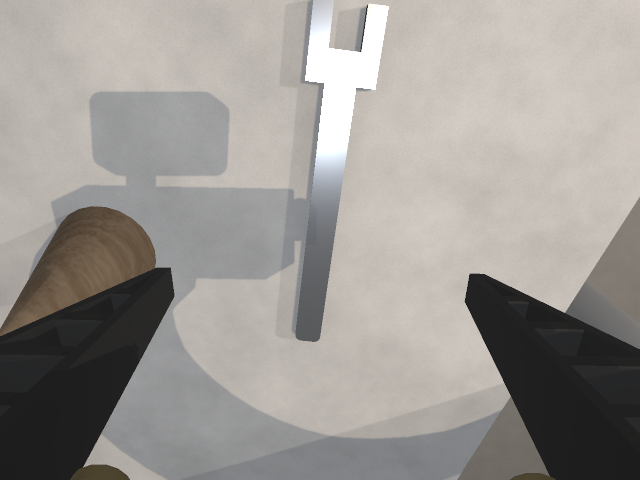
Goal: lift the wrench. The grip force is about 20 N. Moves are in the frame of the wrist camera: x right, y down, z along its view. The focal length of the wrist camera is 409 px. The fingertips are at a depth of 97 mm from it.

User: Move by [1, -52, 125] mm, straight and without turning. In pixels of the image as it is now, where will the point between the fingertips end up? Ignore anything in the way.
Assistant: [322, 163]

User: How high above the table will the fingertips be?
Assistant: 17 mm

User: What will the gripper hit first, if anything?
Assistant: Nothing
